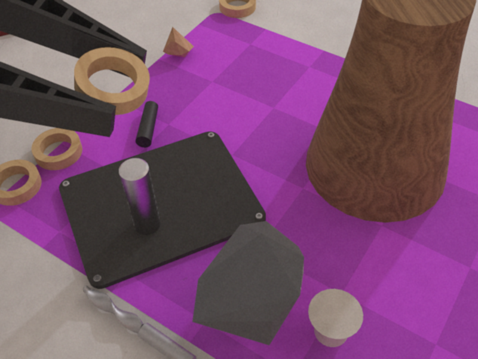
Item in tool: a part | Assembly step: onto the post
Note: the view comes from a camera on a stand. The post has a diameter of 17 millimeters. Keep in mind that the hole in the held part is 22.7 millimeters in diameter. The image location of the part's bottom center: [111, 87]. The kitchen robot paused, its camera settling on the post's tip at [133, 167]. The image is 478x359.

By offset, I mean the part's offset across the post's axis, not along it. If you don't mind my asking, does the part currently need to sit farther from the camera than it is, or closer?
farther
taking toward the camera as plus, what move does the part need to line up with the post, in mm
-5.2 mm
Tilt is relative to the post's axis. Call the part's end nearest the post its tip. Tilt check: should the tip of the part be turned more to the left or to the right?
right
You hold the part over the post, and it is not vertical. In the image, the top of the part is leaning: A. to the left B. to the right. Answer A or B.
B
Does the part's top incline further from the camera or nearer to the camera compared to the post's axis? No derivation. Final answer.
Nearer
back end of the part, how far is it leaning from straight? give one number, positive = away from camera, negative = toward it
-10°
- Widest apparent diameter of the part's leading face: 74 px
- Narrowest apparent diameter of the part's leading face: 54 px
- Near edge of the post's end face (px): [135, 177]
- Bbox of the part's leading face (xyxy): [74, 60, 147, 115]
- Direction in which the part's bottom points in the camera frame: [-0.24, 0.54, 0.81]
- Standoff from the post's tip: 64.3 mm
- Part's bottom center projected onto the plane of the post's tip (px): [133, 174]
